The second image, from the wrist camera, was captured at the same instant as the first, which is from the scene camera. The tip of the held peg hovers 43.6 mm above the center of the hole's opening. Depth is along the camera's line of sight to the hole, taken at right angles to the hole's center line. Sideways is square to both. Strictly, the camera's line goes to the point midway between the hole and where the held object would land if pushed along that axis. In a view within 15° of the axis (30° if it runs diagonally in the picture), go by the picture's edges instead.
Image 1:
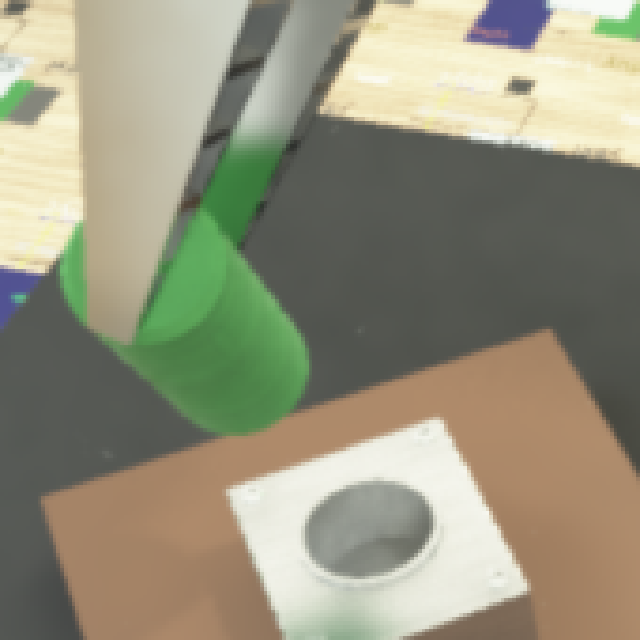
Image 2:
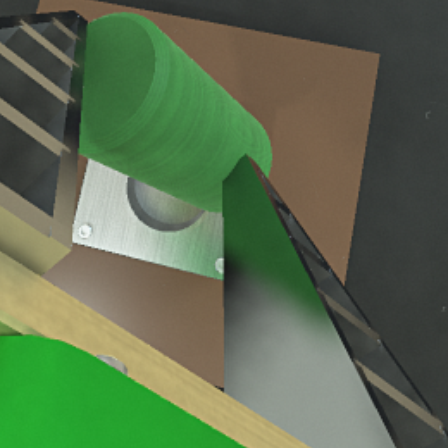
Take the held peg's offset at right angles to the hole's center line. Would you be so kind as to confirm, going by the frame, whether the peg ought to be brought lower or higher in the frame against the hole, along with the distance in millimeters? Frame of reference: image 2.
Lower, 11 mm
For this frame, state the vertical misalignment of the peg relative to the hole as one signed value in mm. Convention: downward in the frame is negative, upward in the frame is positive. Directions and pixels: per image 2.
+11 mm
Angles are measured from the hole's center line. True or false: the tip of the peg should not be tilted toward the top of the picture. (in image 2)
False
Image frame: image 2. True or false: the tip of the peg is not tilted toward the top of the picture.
True
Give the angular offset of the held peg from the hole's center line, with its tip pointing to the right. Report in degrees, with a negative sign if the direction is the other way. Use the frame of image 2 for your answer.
23
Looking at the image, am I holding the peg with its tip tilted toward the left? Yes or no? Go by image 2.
No
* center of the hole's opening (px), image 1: (368, 528)
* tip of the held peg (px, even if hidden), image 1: (240, 371)
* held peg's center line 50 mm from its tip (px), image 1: (168, 292)
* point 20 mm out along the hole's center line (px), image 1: (351, 470)
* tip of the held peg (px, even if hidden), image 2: (223, 160)
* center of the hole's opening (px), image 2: (168, 188)
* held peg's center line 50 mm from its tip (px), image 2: (138, 103)
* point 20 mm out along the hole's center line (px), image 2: (163, 192)
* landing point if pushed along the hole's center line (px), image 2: (220, 157)
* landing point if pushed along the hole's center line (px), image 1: (286, 502)
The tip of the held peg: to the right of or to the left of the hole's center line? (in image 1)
left
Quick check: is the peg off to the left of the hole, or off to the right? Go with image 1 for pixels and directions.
It's off to the left.
